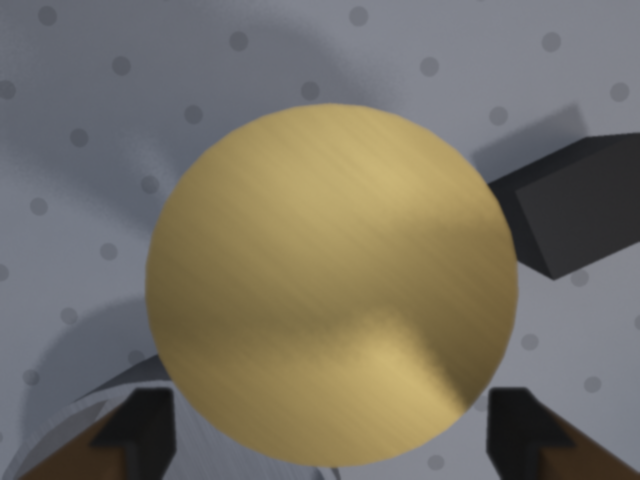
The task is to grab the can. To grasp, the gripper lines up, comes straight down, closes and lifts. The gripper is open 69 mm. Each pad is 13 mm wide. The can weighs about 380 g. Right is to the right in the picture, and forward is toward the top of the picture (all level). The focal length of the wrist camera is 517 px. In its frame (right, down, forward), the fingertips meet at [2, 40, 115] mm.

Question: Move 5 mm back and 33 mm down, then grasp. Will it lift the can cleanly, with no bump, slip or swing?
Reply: No

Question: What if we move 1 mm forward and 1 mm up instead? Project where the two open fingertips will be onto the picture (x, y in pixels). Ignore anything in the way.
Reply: [173, 417] and [488, 418]

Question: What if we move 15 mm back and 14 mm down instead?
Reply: [194, 450] and [467, 450]
